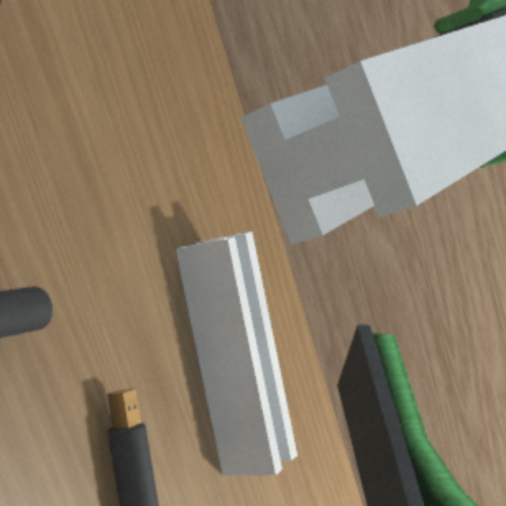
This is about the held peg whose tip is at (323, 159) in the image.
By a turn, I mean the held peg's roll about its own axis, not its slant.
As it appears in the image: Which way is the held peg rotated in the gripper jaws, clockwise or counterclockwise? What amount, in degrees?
4 deg counterclockwise
